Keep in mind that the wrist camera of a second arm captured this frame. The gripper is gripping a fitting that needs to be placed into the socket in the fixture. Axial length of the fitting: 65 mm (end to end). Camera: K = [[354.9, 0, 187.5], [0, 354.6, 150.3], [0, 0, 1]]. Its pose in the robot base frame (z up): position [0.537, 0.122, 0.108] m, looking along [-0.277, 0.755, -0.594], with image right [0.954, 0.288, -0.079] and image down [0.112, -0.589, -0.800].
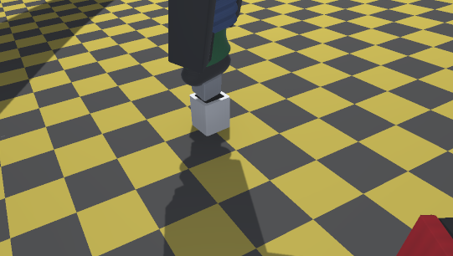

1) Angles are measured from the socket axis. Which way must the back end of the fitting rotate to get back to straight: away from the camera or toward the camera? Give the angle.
Away from the camera, 16°

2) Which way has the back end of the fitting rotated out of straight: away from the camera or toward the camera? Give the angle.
Toward the camera, 16°

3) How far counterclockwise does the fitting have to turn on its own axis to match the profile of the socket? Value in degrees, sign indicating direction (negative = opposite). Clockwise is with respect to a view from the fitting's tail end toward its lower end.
-4

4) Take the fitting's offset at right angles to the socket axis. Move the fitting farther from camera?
Yes

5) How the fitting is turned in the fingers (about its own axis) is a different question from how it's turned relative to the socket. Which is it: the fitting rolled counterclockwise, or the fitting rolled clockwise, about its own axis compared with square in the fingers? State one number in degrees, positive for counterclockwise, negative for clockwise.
-29

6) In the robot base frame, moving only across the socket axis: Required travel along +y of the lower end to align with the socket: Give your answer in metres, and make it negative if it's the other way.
0.002

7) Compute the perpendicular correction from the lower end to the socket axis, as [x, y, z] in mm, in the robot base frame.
[0.9, 2.3, 0.0]

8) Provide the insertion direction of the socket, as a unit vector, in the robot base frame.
[0.00, 0.00, -1.00]

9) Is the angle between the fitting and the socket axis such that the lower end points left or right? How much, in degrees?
Left, 2°

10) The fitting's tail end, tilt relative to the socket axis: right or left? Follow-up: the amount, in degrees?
Right, 2°
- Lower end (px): [206, 91]
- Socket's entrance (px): [209, 95]
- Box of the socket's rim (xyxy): [194, 88, 224, 103]
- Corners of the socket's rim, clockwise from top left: [194, 95], [212, 88], [224, 96], [206, 103]
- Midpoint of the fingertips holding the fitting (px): [205, 37]
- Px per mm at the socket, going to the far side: 0.9
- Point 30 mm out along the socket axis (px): [206, 39]
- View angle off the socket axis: 62°
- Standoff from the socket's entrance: 0.004 m
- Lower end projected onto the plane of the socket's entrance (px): [206, 97]
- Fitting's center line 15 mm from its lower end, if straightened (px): [204, 64]
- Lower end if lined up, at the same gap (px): [209, 89]
